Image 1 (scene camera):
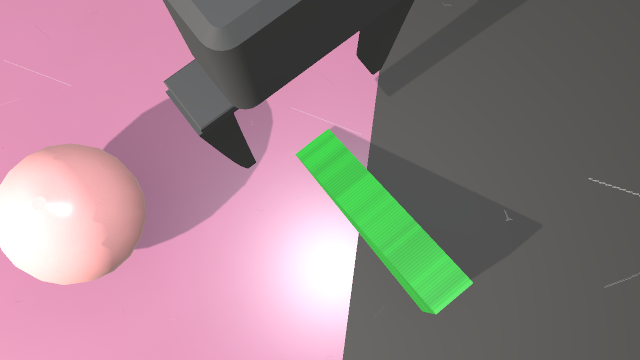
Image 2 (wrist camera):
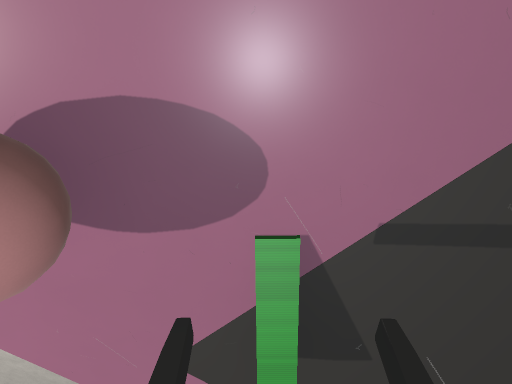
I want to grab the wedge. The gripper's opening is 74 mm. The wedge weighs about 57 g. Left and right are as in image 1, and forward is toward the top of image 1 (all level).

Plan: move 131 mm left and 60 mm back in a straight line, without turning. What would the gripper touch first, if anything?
The ball
